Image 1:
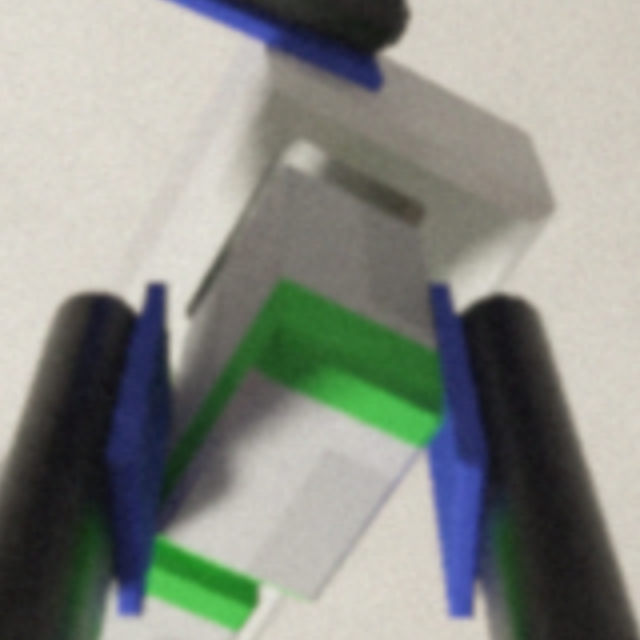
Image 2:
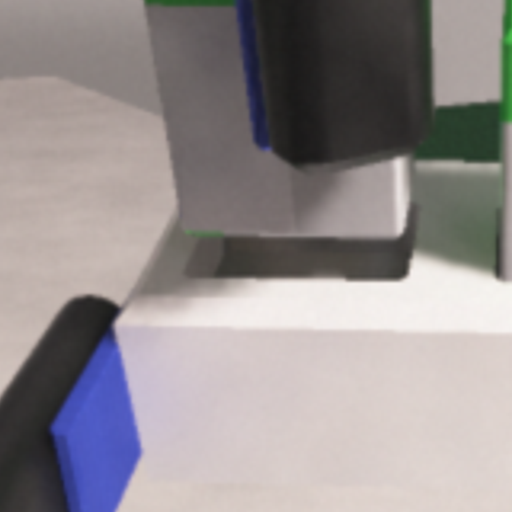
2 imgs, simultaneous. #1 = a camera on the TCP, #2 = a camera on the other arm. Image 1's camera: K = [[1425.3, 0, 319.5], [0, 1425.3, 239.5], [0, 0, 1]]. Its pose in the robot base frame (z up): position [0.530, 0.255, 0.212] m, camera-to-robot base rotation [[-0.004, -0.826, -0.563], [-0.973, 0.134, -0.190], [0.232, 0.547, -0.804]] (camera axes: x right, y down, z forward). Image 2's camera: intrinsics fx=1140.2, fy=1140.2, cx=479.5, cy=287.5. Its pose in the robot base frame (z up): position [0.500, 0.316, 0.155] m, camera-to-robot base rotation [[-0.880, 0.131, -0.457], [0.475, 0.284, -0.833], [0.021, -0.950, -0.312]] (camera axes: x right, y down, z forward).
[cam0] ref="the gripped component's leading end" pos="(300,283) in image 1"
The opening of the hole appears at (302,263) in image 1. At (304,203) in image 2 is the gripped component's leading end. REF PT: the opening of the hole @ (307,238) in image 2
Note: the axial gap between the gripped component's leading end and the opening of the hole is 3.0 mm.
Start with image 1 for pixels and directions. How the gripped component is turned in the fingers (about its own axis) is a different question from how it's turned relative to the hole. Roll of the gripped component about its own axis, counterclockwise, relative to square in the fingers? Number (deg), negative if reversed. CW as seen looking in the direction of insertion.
-28
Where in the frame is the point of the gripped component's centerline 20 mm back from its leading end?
(297,448)
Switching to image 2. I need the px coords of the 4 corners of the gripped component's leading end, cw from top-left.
(222,171), (407,175), (394,239), (192,235)
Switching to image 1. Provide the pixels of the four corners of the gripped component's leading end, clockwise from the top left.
(289,169), (412,231), (310,388), (192,332)
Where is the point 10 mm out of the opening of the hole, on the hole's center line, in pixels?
(302,333)
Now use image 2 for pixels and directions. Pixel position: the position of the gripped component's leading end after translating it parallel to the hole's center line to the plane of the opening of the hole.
(308,238)
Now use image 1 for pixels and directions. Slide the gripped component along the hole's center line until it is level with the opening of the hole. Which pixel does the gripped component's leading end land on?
(300,263)
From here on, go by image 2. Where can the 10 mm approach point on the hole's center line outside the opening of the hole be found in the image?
(294,115)
